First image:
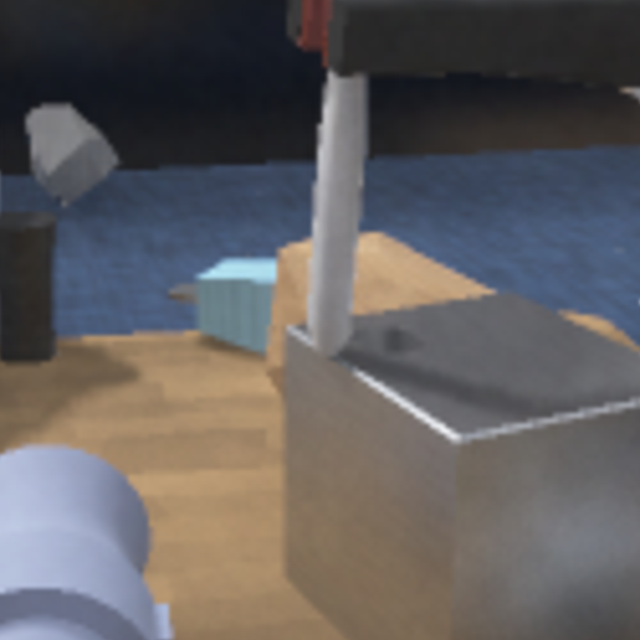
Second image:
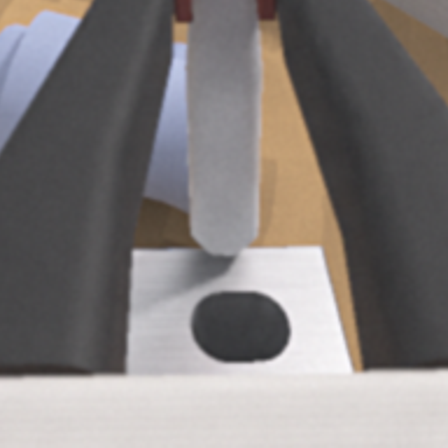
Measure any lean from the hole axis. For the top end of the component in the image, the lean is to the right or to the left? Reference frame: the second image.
left

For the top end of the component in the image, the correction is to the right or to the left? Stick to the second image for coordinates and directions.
right

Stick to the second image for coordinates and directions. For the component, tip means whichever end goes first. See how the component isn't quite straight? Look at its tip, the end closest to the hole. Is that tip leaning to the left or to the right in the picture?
Right

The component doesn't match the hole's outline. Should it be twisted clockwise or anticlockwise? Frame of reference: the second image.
anticlockwise

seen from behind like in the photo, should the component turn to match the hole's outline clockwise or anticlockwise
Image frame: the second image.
anticlockwise

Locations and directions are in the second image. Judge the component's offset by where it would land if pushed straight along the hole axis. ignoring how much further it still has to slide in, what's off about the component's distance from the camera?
it's too far

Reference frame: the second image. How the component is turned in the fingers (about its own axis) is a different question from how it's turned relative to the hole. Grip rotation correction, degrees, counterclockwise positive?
+3°

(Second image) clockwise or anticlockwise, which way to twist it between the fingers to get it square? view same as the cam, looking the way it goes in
anticlockwise

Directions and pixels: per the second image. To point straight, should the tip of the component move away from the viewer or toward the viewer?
toward

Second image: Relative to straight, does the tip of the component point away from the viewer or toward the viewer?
away

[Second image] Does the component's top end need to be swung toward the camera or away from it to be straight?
The top end needs to be swung away from the camera.

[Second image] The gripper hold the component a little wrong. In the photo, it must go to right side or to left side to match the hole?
Right side
